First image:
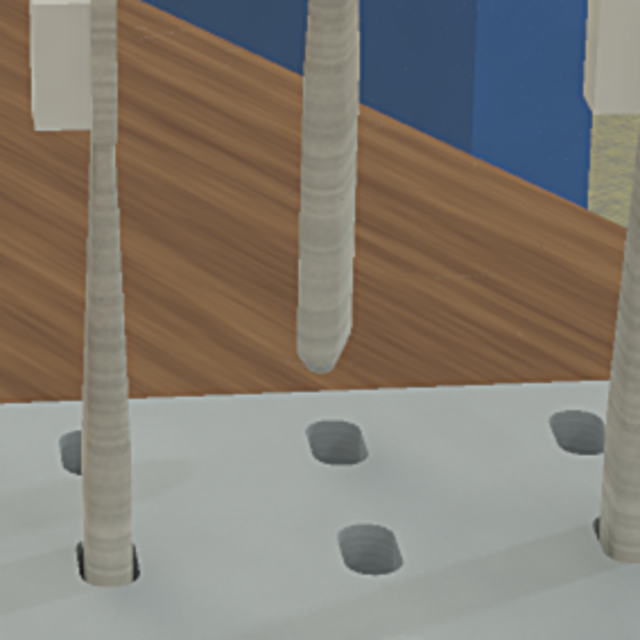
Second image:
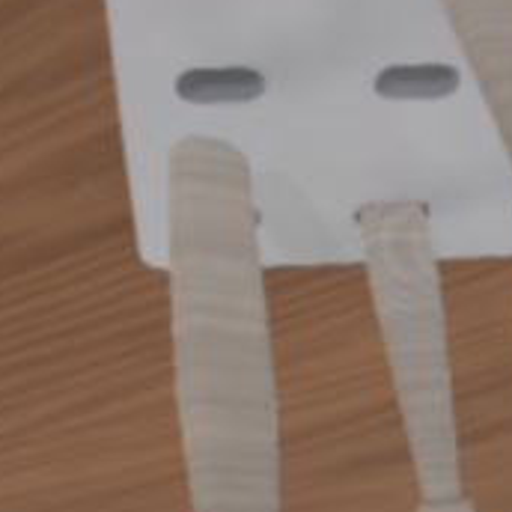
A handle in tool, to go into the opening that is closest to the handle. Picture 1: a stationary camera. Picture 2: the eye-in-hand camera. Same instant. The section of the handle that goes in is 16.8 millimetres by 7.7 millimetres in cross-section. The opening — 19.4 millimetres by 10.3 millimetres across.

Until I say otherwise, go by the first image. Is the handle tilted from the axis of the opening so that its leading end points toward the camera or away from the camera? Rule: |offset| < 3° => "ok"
ok
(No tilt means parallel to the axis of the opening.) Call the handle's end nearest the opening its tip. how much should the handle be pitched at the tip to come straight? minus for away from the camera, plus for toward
+2°
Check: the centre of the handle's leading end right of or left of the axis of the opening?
left
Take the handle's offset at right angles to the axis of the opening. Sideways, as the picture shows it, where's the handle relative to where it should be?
Too far left
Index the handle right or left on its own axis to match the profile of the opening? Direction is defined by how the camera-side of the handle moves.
right
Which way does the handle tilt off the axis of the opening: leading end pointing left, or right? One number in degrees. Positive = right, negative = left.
0
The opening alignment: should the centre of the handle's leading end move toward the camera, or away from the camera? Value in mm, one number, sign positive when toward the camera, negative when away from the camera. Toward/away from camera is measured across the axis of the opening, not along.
2.6
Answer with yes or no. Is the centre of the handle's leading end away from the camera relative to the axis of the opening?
yes
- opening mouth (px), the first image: (336, 442)
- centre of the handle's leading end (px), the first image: (323, 360)
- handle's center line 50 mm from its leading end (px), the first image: (330, 104)
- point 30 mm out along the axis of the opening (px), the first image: (340, 291)
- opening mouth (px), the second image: (220, 85)
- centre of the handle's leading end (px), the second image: (207, 145)
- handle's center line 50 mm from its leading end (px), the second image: (223, 361)
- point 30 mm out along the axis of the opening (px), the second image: (223, 193)
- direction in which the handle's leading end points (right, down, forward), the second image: [-0.11, -0.73, 0.68]
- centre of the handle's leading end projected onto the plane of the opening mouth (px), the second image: (206, 94)
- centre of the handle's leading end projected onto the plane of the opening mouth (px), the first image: (322, 435)
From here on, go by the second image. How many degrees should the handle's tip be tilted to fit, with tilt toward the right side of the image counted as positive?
2°
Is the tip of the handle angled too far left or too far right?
Too far left
